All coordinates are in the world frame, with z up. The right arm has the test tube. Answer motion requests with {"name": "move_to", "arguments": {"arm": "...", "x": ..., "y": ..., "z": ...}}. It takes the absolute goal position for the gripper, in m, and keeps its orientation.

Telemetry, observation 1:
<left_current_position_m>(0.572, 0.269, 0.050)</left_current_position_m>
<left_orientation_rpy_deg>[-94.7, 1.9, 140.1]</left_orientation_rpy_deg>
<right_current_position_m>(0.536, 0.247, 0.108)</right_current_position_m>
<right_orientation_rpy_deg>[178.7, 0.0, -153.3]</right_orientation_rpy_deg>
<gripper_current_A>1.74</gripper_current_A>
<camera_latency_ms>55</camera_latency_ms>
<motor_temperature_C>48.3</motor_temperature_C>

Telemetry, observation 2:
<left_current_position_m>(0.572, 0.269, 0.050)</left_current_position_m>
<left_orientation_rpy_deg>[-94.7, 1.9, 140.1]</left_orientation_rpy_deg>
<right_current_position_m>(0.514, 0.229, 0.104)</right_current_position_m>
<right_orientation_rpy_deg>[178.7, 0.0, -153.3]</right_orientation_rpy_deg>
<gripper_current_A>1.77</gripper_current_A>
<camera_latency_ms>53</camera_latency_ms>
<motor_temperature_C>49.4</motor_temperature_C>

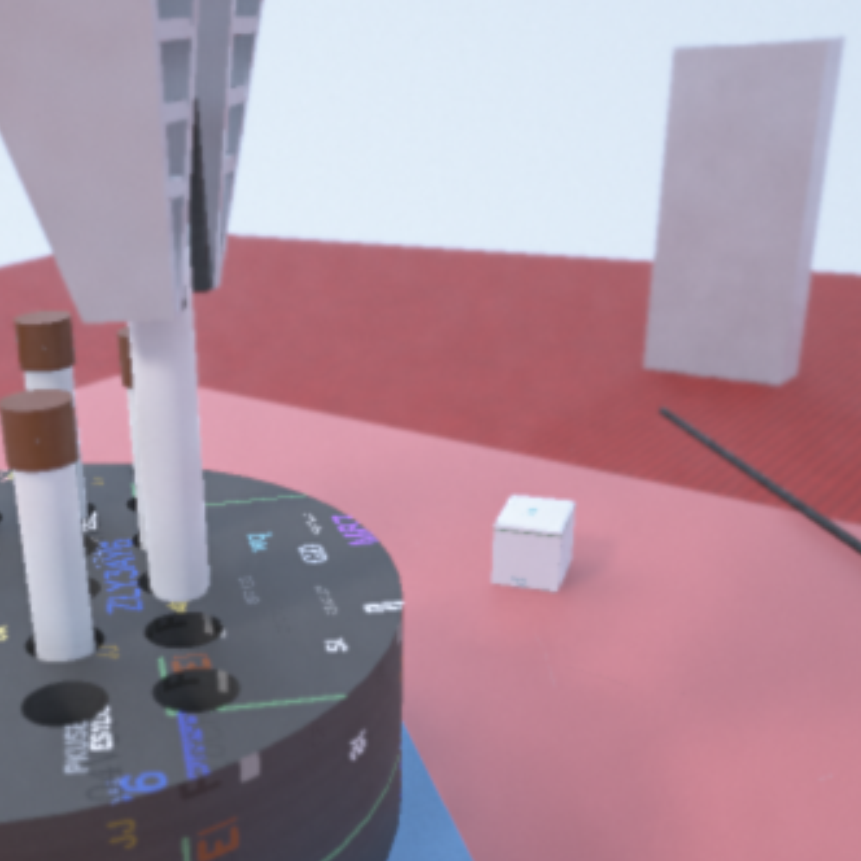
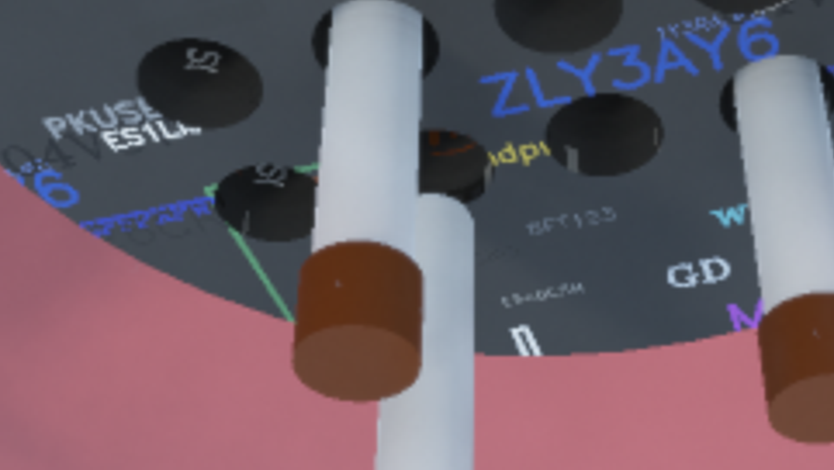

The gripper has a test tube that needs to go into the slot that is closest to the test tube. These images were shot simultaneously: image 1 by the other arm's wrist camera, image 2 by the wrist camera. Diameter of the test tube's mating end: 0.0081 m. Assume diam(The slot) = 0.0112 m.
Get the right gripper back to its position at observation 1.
{"name": "move_to", "arguments": {"arm": "right", "x": 0.536, "y": 0.247, "z": 0.108}}

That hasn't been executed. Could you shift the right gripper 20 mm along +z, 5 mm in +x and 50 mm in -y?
{"name": "move_to", "arguments": {"arm": "right", "x": 0.519, "y": 0.179, "z": 0.124}}

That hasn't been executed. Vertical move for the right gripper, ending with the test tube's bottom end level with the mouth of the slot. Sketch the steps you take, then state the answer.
Now at (0.514, 0.229, 0.104)
Move by (0.000, 0.000, -0.006)
x: 0.514 + 0.000 = 0.514
y: 0.229 + 0.000 = 0.229
z: 0.104 - 0.006 = 0.098
=> {"name": "move_to", "arguments": {"arm": "right", "x": 0.514, "y": 0.229, "z": 0.098}}

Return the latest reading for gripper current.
1.77 A
